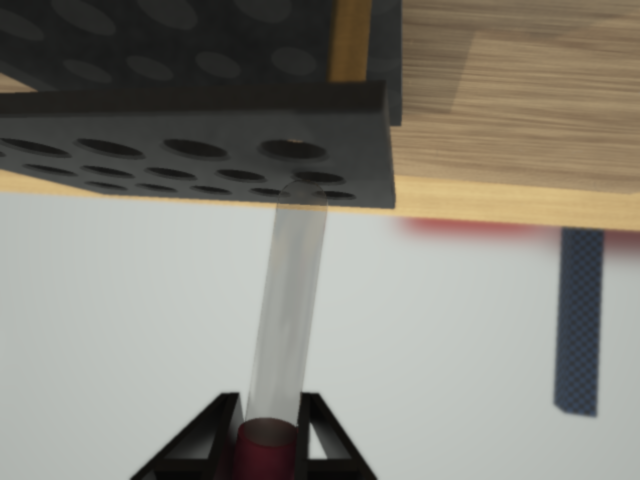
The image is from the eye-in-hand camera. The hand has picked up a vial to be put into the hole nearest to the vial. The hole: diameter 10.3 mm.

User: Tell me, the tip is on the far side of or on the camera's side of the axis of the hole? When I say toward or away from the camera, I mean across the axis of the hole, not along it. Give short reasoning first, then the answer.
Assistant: Tip at (306, 180), hole at (318, 179)
Gap along the axis ≈ 1.3 mm
Pushed straight in, it lands at (306, 174)
Its miss has a component of 4.0 px towards the camera
Scale that way ≈ 1.19 px/mm
Offset = 4.0 / 1.19 = 3.4 mm
Answer: camera's side

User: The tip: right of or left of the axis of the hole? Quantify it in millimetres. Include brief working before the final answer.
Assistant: Tip at (306, 180), hole at (318, 179)
Gap along the axis ≈ 1.3 mm
Pushed straight in, it lands at (306, 174)
Its miss has a component of 12.2 px left
Scale that way ≈ 5.12 px/mm
Offset = 12.2 / 5.12 = 2.4 mm
Answer: left, 2.4 mm

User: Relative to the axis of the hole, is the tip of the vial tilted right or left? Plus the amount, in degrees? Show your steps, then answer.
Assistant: Tip at (306, 180)
50 mm back along its center line: (267, 449)
If it were straight, that would be at (281, 451)
The difference has a component of 14.6 px left
At about 5.5 px/mm, that's 14.6 / 5.5 = 2.7 mm
Its tail end leans asin(2.7 / 50) = 3° that way, so its tip points right
Answer: right, 3°

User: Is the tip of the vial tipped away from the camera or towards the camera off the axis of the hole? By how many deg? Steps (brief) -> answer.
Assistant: Tip at (306, 180)
50 mm back along its center line: (267, 449)
If it were straight, that would be at (281, 451)
The difference has a component of 0.1 px towards the camera
At about 2.99 px/mm, that's 0.1 / 2.99 = 0.0 mm
Its tail end leans asin(0.0 / 50) = 0° that way
Answer: 0°

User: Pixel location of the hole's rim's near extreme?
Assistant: (319, 173)

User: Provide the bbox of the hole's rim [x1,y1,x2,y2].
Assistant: [293, 172, 344, 185]

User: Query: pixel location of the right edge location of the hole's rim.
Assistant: (343, 181)

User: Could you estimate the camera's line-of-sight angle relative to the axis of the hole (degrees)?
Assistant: 77°

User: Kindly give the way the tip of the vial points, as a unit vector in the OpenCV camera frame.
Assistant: [0.14, -0.99, 0.06]

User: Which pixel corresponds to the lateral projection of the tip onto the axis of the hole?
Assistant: (317, 185)
